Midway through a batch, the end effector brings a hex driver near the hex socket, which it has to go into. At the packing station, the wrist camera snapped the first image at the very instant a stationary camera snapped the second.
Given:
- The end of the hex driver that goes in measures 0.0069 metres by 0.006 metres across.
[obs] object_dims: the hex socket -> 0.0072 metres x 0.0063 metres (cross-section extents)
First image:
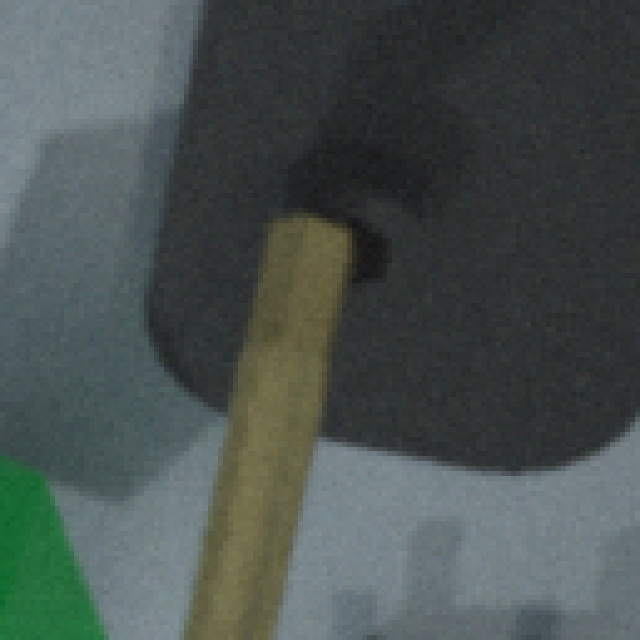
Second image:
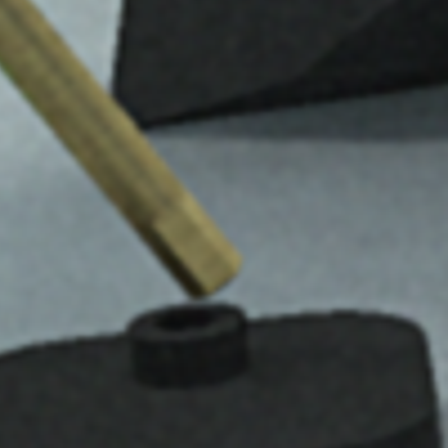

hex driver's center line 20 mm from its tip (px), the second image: [98, 135]
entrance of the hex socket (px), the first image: [347, 254]
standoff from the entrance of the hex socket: 2.7 mm
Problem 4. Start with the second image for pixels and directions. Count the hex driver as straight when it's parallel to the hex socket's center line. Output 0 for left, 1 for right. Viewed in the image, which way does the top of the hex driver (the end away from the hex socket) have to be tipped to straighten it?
1
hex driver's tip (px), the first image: [314, 230]
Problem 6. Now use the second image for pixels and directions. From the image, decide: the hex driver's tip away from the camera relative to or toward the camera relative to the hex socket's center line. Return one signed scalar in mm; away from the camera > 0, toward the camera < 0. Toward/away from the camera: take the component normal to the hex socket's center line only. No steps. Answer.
+3.2
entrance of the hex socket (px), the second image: [186, 321]
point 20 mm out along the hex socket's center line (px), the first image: [324, 439]
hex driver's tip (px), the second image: [219, 282]
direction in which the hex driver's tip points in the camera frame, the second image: [0.54, 0.76, 0.37]
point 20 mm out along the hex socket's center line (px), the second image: [163, 136]
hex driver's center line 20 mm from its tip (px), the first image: [259, 489]
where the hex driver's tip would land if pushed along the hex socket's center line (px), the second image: [222, 307]
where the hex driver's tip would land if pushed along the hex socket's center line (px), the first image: [317, 206]
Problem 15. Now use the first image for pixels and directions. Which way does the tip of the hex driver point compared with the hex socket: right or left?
Right
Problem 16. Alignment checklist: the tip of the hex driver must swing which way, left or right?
left
